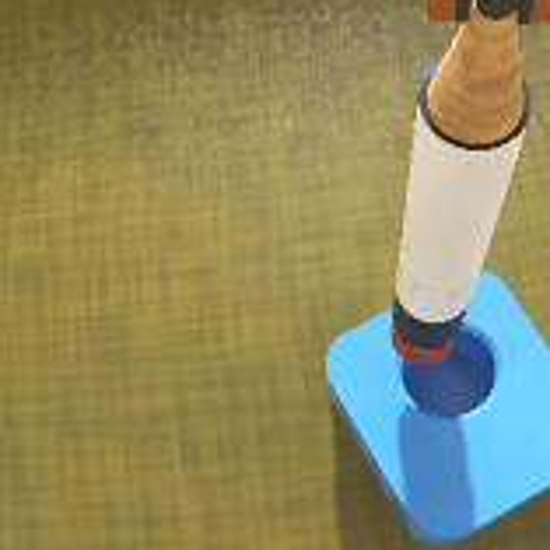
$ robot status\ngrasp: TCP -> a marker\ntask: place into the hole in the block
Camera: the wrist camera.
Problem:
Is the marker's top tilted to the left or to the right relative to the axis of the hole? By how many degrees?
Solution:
1° right
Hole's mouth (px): (449, 370)
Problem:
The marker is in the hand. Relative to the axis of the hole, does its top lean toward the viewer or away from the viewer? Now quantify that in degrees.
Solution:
0°
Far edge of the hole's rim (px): (458, 326)
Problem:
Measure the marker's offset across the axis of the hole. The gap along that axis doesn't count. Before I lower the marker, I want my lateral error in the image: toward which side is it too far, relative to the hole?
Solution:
The left.
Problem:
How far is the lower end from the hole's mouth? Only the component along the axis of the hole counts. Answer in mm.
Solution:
Unclear at this size: about 3 to 27 mm. A closer look would settle it.
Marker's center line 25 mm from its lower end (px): (431, 299)
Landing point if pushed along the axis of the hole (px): (421, 347)
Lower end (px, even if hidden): (423, 335)
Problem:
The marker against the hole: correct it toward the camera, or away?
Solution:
toward the camera
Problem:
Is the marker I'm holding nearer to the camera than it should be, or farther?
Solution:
It's farther than it should be.
